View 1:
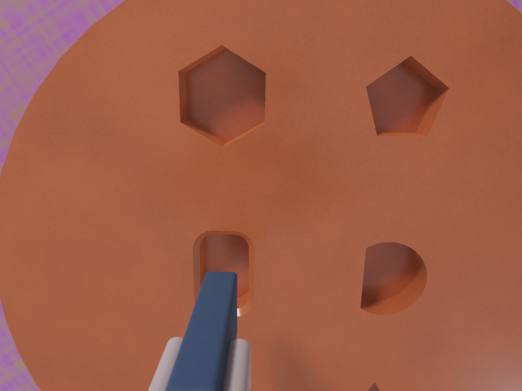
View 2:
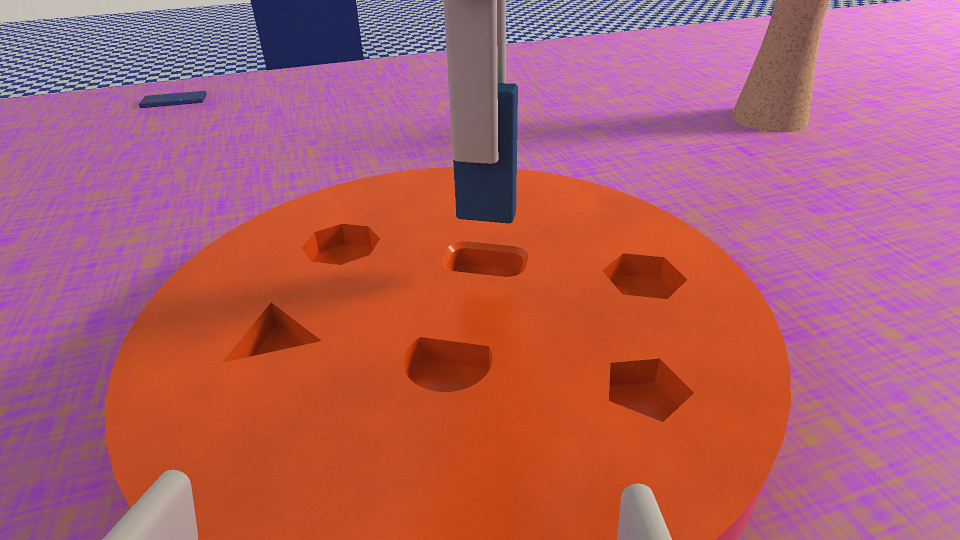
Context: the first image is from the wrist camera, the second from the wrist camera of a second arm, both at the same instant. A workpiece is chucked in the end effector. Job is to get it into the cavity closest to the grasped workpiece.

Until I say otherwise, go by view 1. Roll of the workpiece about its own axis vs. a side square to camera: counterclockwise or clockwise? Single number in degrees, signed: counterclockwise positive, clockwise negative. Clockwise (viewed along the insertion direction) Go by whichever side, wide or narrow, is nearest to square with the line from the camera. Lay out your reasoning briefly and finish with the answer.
Across its tip, its midline runs from x=208, y=302 to x=235, y=302
Square to the camera, that would run from x=208, y=299 to x=234, y=305
So it's rolled about 12° counterclockwise
Answer: 12

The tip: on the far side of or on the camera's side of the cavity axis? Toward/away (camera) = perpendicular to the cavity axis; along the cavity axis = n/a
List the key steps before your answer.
View 1: tip at x=221, y=302, cavity at x=223, y=275
View 2: tip at x=486, y=215, cavity at x=485, y=258
Let g be the gap along the axis, d the offset away from view 1's camera, and s the offset to the right in view 1
s ≈ 1.5 mm
In view 1 it looks 7.9 mm out along the axis: 0.46 g + 0.89 d - 0.01 s = 7.9
In view 2 it looks 15.6 mm out along the axis: 0.83 g + 0.24 d - 0.51 s = 15.6
Solving: g = 20.2 mm, d = -1.5 mm
Answer: camera's side
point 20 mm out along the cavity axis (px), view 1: x=216, y=305
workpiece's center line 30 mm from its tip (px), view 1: x=206, y=371
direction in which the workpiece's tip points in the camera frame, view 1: [0.02, -0.27, 0.96]
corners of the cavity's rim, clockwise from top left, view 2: x=454, y=242, x=525, y=249, x=518, y=275, x=443, y=266
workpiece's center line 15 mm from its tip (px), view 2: x=485, y=178
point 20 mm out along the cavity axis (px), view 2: x=484, y=213
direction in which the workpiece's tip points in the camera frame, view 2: [0.02, 0.81, 0.58]
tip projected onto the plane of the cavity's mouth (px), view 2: x=487, y=261
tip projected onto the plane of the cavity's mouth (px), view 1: x=228, y=272
